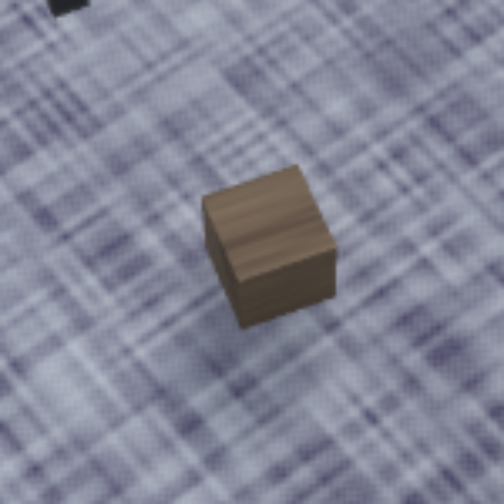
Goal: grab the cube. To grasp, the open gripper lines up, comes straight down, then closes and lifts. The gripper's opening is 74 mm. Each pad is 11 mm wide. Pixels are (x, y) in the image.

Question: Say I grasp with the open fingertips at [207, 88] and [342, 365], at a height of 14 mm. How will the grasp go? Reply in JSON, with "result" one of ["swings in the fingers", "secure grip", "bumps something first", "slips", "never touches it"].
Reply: {"result": "secure grip"}
